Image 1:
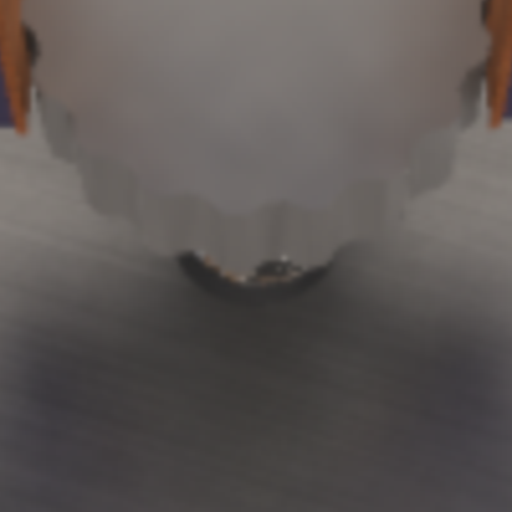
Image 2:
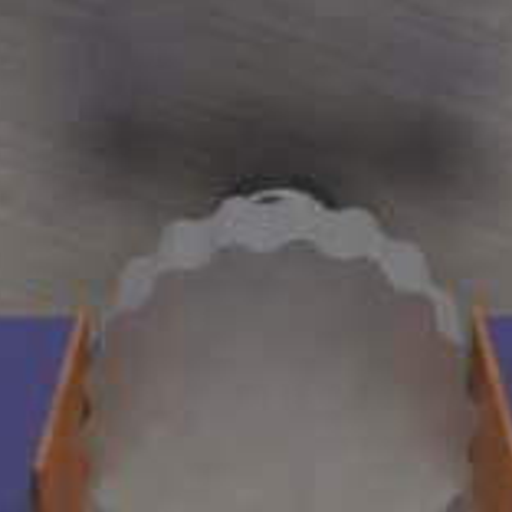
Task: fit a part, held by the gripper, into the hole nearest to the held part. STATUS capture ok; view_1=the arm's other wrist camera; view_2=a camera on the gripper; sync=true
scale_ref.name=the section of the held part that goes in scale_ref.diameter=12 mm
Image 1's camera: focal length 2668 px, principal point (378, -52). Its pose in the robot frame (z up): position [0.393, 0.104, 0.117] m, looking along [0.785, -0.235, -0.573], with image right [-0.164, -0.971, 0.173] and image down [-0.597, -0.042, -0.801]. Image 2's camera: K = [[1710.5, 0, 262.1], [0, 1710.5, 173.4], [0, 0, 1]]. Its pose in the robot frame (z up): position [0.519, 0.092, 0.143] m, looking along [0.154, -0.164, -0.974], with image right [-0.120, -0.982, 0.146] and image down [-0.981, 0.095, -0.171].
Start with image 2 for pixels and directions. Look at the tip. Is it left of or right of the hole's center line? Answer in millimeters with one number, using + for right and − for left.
0.3

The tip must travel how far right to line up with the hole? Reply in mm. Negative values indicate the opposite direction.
-0.3
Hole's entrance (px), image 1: (256, 222)
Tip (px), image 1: (260, 210)
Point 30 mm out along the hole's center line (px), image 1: (254, 56)
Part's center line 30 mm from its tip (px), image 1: (258, 40)
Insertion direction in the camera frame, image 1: [-0.04, 0.44, 0.90]
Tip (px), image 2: (279, 247)
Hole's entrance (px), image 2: (276, 238)
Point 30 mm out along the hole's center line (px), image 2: (275, 372)
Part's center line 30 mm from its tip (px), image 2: (279, 386)
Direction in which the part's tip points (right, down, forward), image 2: [0.01, -0.31, 0.95]
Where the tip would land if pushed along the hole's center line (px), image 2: (279, 238)
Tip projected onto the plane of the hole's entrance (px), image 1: (260, 222)
